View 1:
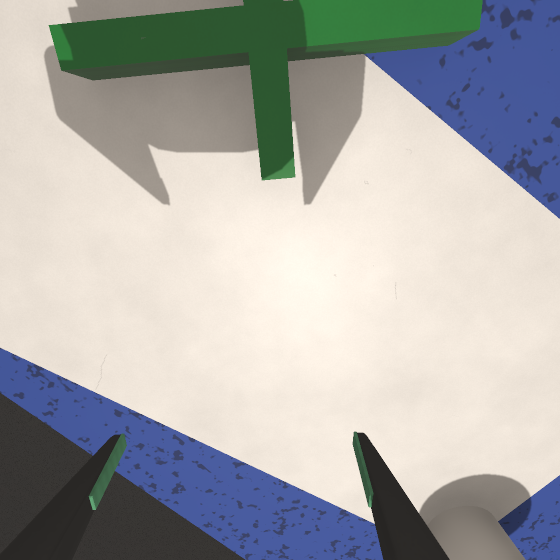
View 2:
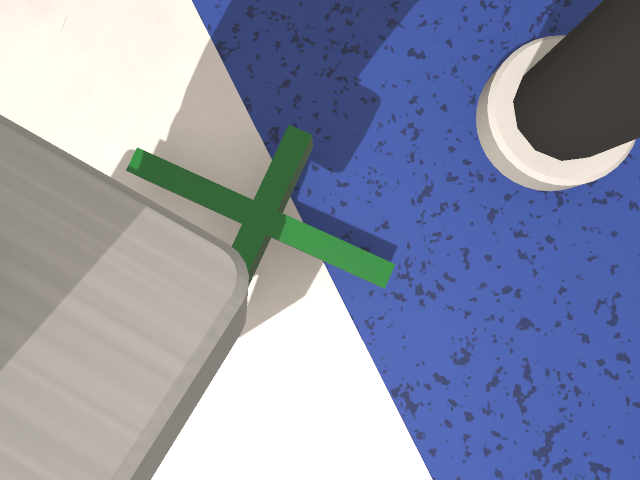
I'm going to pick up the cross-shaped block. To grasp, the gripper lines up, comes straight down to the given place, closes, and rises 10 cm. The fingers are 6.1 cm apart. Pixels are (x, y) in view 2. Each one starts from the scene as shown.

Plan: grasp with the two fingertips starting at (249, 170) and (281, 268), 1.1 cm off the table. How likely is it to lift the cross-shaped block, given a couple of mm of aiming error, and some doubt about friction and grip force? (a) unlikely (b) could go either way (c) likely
c

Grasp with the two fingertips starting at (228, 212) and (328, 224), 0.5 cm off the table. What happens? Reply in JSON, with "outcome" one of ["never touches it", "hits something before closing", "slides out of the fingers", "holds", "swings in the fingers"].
{"outcome": "hits something before closing"}

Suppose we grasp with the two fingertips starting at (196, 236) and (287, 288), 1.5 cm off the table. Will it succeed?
Yes

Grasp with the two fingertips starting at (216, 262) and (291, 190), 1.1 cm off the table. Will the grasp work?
No

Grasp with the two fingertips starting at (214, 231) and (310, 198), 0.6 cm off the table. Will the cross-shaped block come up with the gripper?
Yes.

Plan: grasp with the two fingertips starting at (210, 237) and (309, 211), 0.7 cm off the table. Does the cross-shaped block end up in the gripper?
Yes

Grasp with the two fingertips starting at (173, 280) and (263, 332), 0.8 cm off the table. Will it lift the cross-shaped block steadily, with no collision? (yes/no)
no

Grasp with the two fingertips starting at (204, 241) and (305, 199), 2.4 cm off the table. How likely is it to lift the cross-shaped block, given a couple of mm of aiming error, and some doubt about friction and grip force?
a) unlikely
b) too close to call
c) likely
b
